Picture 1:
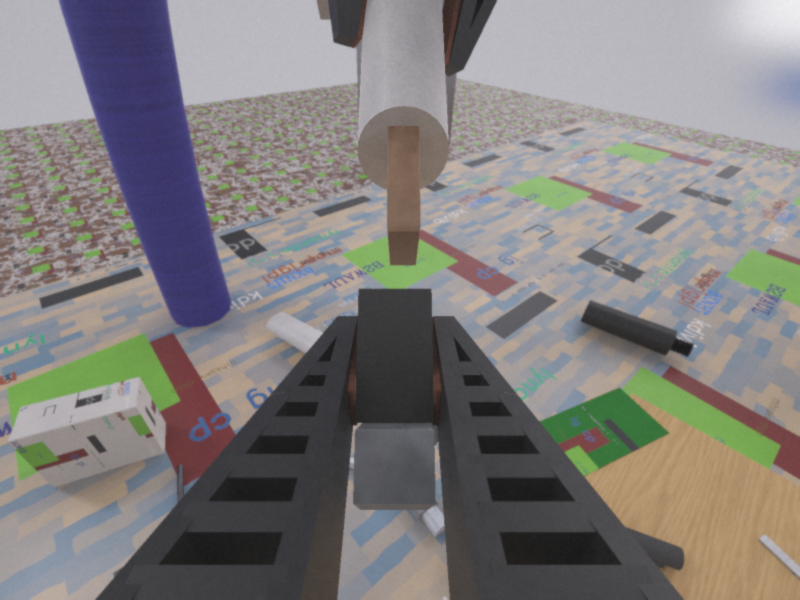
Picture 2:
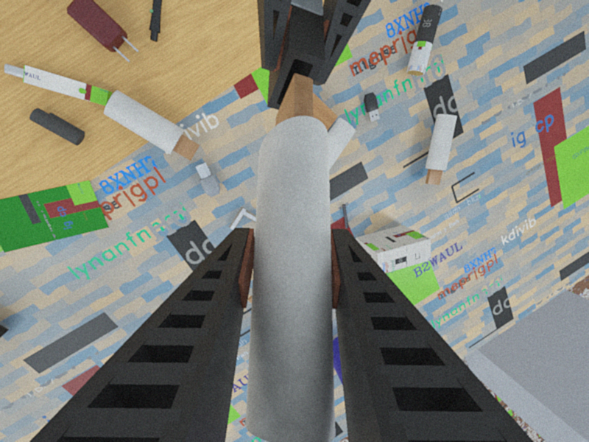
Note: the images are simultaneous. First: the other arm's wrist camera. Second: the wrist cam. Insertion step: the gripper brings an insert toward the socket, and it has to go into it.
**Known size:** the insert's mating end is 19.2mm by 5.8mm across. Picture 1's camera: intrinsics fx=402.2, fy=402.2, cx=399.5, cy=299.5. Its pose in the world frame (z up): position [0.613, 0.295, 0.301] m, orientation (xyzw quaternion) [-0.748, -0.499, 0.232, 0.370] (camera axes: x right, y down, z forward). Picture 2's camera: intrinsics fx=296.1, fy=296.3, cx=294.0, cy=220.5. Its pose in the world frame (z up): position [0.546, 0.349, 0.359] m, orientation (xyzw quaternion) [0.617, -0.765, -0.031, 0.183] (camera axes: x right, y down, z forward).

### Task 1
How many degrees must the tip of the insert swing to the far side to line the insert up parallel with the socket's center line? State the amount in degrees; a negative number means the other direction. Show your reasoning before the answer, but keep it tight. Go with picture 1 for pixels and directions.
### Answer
Tip at [403, 250]
50 mm back along its center line: [402, 37]
If it were straight, that would be at [402, 37]
The difference has a component of 0.0 px to the near side
At about 3.93 px/mm, that's 0.0 / 3.93 = 0.0 mm
Its tail end leans asin(0.0 / 50) = 0° that way
Answer: 0

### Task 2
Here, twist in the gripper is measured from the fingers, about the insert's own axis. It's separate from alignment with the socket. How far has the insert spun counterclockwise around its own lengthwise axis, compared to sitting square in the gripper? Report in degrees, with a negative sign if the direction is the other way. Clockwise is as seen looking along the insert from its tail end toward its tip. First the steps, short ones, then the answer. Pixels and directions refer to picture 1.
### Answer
Across its tip, its midline runs from [389, 250] to [417, 250]
Square in the fingers, that would run from [389, 248] to [416, 252]
So it's rolled about 20° clockwise
Answer: -20

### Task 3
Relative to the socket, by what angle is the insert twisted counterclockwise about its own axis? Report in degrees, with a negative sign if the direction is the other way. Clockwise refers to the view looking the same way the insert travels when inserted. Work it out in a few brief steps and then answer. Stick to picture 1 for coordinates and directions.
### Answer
Across its tip, its midline runs from [389, 250] to [417, 250]
Matched to the socket, that would run from [389, 250] to [417, 250]
So it's rolled about 0°
Answer: 0

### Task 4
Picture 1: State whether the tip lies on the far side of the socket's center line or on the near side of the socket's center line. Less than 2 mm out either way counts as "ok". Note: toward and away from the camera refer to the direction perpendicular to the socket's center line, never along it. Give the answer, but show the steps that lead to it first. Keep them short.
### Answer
Picture 1: tip at [403, 250], socket at [395, 305]
Picture 2: tip at [292, 98], socket at [293, 85]
Let g be the gap along the axis, d the offset away from picture 1's camera, and s the offset to the right in picture 1
s ≈ 1.4 mm
In picture 1 it looks 10.6 mm out along the axis: 0.97 g - 0.22 d = 10.6
In picture 2 it looks 3.7 mm out along the axis: 0.67 g + 0.7 d - 0.24 s = 3.7
Solving: g = 10.1 mm, d = -3.9 mm
Answer: Near side
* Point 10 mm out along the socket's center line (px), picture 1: [395, 257]
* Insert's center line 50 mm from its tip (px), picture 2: [290, 247]
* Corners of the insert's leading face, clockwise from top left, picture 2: [294, 73], [312, 78], [291, 119], [276, 115]
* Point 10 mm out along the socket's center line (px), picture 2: [293, 107]
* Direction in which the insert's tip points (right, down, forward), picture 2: [0.01, -0.92, 0.40]
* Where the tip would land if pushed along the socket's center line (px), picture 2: [293, 75]
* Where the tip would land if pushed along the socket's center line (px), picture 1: [403, 301]
